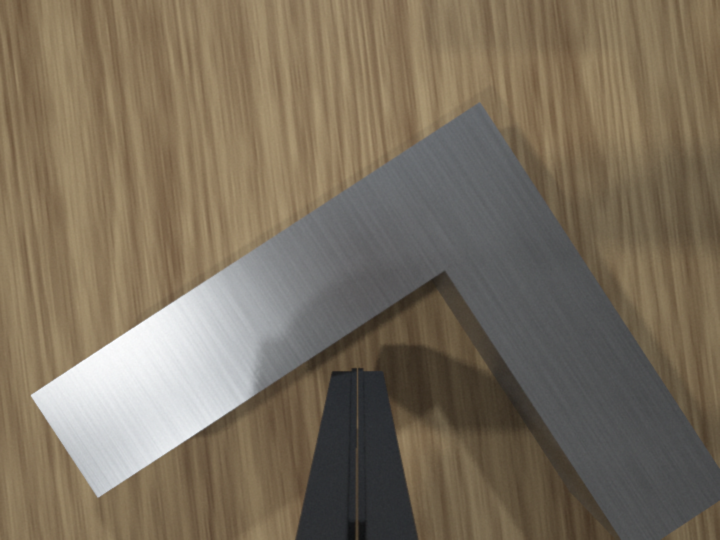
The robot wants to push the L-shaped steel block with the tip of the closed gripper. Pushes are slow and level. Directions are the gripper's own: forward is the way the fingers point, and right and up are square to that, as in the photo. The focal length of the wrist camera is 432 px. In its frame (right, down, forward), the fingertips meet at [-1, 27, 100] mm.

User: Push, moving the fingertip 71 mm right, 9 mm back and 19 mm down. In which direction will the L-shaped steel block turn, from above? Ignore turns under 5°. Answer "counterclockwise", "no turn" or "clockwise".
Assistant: counterclockwise

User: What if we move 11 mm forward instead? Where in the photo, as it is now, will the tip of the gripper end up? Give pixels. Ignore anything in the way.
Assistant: [357, 358]
